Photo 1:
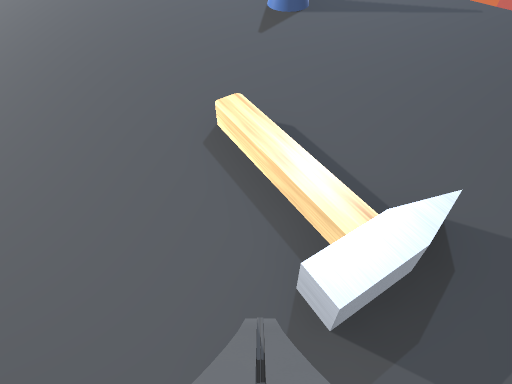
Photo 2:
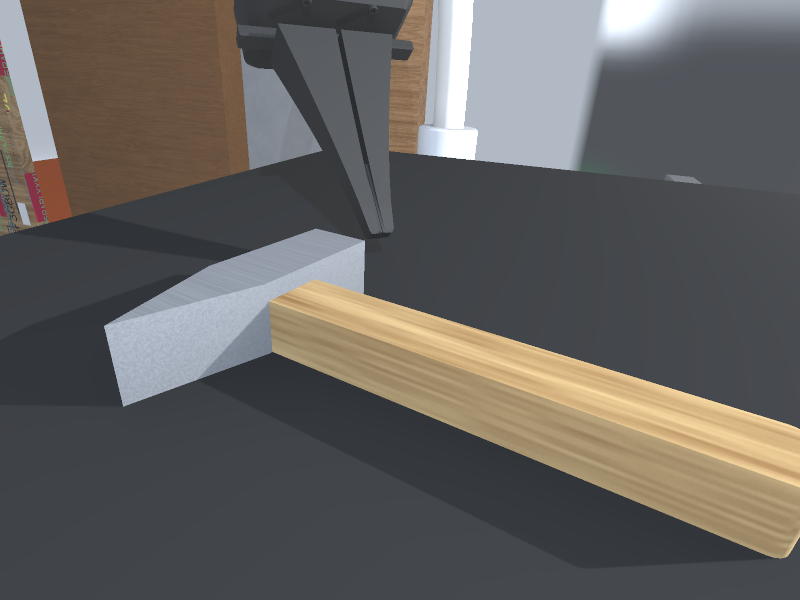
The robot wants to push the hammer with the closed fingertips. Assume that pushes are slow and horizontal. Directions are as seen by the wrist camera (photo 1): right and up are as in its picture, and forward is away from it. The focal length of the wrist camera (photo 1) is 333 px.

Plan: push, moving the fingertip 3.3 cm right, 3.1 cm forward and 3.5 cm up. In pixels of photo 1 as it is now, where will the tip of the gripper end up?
[323, 233]

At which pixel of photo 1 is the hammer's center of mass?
[366, 245]

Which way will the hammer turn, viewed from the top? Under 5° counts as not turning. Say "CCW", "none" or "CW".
CW

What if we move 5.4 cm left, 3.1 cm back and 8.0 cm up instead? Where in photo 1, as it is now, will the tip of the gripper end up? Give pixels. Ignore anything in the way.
[97, 121]

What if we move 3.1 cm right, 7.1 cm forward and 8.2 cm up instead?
[308, 152]

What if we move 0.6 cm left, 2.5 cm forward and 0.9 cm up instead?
[248, 288]
